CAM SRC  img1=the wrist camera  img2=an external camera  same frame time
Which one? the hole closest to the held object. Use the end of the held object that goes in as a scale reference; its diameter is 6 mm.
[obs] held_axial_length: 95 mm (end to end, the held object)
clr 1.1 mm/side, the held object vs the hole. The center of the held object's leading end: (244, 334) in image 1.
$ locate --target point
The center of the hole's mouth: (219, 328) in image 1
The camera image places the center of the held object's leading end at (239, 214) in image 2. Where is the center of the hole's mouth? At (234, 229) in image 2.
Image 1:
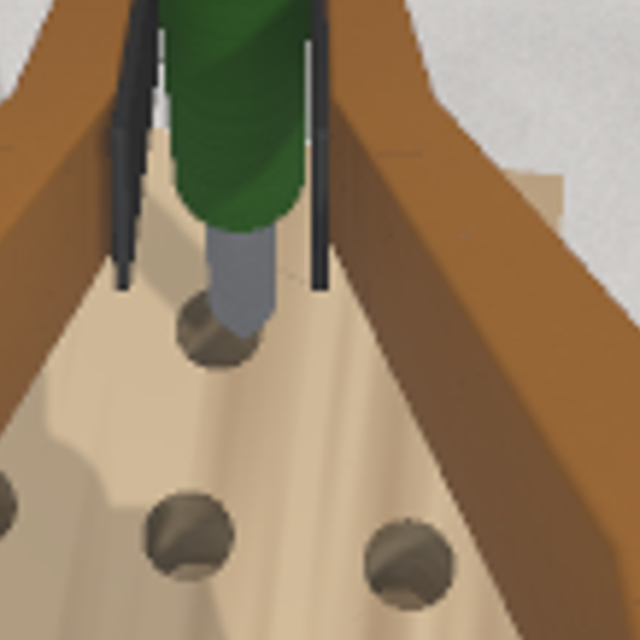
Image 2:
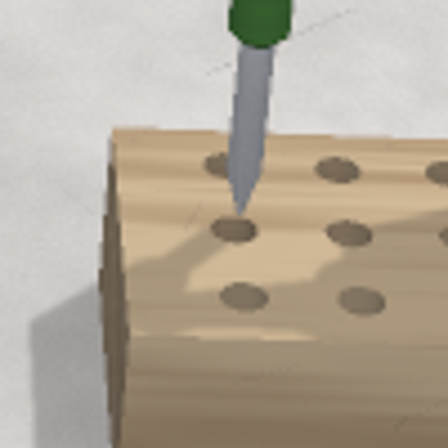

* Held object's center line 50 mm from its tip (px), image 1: (237, 98)
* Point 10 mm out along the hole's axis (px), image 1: (216, 289)
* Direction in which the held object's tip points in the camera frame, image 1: [0.01, 0.51, 0.86]
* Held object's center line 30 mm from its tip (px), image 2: (255, 63)
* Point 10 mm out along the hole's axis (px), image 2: (240, 180)
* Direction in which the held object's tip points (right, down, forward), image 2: [-0.06, 0.88, 0.47]
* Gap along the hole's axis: 1.5 mm
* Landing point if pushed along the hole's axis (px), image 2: (238, 221)
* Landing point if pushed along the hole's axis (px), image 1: (244, 340)

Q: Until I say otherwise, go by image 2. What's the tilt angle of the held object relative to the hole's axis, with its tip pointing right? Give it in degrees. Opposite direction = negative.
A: 0

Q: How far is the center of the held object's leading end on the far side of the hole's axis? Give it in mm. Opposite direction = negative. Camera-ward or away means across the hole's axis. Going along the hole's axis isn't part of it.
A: 2.6
